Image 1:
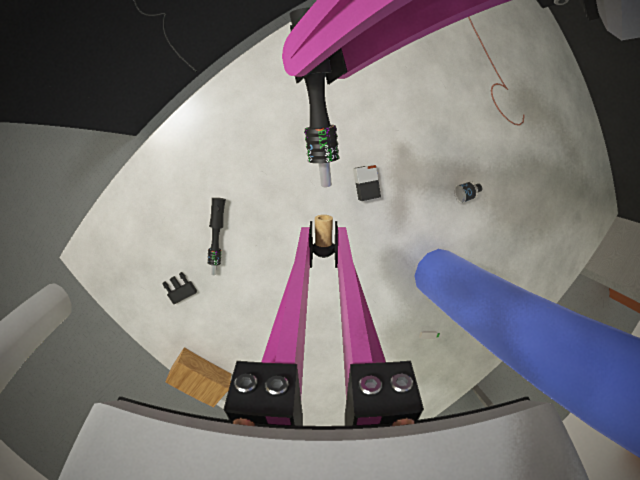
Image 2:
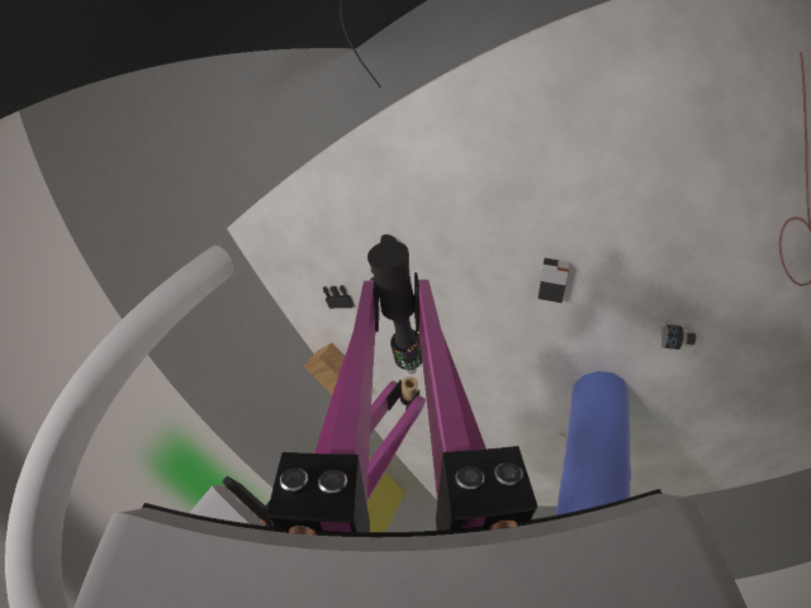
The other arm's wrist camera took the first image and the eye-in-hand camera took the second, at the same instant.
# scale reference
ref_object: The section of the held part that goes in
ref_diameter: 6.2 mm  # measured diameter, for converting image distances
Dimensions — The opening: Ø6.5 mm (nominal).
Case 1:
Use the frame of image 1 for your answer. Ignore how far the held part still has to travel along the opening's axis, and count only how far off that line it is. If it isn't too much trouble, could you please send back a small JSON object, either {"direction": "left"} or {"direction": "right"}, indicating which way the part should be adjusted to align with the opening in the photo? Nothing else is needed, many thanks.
{"direction": "left"}
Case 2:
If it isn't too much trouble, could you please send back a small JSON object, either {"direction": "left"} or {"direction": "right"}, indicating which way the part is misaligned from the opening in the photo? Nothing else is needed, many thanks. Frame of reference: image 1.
{"direction": "right"}
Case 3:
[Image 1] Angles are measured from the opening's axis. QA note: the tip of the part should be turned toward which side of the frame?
Left
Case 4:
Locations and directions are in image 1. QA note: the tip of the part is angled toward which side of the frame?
Right
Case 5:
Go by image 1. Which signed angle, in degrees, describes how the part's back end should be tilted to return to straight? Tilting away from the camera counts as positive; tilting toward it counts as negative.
+4°
